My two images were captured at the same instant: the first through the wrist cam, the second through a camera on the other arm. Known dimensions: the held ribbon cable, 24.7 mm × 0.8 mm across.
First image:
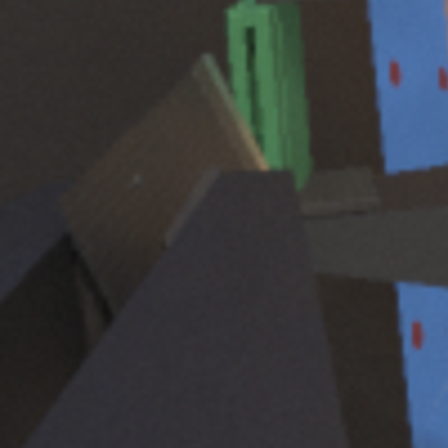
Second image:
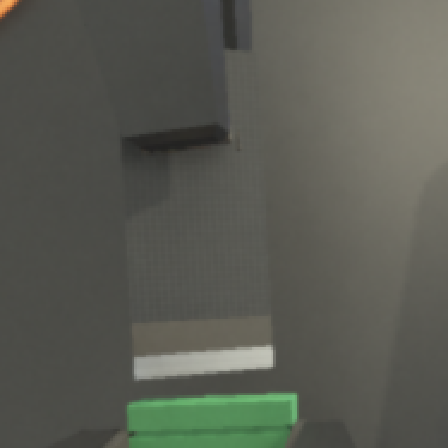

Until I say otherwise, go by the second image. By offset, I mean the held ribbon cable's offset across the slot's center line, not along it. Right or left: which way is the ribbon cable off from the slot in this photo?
It's off to the left.
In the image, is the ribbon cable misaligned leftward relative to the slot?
Yes
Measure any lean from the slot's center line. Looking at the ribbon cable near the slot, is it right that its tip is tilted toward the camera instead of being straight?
No
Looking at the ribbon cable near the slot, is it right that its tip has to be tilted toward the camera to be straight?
Yes
